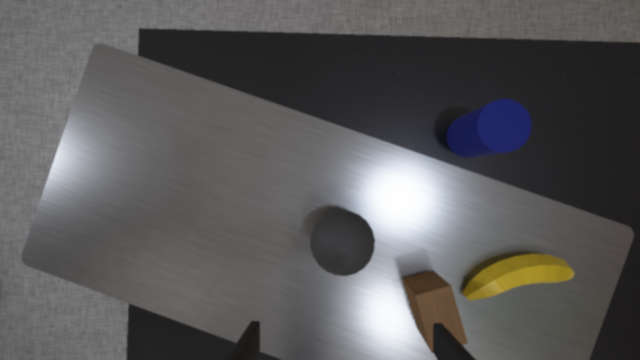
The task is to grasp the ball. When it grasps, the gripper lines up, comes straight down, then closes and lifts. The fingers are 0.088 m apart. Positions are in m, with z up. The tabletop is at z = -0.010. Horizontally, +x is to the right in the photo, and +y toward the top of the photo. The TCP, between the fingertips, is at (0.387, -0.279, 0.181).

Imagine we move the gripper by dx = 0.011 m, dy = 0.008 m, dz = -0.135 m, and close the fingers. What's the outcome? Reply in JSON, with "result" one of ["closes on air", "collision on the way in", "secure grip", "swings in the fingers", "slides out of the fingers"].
{"result": "slides out of the fingers"}

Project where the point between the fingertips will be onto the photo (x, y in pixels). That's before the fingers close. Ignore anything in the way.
(347, 253)

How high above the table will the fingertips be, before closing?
0.056 m

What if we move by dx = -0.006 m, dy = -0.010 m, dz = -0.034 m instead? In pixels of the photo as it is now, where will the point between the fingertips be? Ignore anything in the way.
(333, 323)

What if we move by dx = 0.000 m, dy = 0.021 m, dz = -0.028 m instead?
(342, 276)
